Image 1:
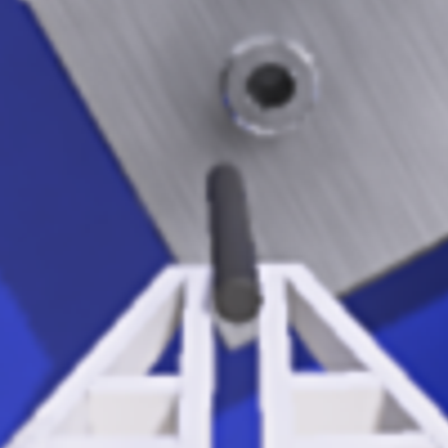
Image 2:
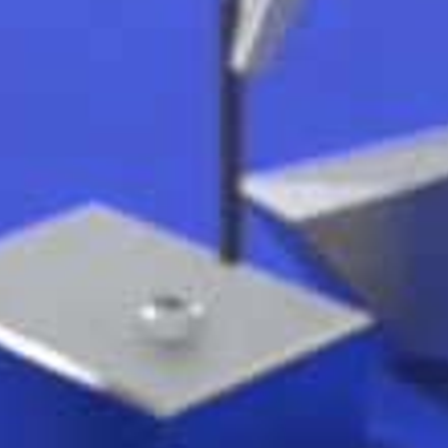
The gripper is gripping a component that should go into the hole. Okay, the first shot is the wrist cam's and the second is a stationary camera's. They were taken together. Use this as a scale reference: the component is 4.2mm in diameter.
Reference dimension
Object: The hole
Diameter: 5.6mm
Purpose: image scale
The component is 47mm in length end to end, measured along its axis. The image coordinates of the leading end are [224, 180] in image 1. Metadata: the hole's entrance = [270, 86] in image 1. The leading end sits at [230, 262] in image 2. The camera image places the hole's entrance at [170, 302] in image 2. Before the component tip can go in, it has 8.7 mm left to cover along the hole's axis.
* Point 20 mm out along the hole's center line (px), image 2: [170, 194]
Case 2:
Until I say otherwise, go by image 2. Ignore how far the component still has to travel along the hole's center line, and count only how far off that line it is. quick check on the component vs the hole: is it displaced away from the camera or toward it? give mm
toward the camera, 2 mm
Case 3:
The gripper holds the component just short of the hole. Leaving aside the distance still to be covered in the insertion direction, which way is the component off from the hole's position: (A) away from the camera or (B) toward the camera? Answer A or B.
B
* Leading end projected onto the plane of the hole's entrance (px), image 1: [224, 163]
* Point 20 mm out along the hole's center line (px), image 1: [274, 121]
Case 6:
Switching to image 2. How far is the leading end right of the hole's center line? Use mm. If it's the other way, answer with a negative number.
+10
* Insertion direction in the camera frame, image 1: [0.04, -0.10, 0.99]
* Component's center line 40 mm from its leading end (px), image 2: [229, 33]
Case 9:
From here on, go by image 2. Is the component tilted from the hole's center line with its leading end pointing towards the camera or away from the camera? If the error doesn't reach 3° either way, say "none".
none
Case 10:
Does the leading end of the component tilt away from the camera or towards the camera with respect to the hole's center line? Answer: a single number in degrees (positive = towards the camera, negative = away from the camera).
+1
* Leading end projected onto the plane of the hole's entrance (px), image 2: [229, 309]
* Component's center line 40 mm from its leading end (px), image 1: [236, 279]
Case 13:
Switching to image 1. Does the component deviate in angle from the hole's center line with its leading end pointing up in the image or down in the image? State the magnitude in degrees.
Down, 1°
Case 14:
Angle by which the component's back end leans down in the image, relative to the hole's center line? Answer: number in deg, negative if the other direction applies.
-1
